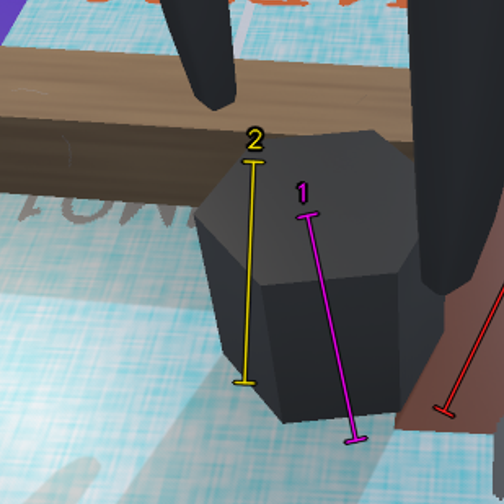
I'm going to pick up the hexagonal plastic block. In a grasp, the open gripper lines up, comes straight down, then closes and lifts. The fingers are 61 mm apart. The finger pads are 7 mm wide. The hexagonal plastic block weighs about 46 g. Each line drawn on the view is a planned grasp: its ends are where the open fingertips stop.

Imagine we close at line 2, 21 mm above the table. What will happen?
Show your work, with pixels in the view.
Open fingertips: (253, 161) and (244, 382)
Way in: clear.
The fingers overlap it by 16 mm from their tips.
They meet a corner or a slope.
That's too steep for friction to hold.
Answer: It slips out as the fingers close.
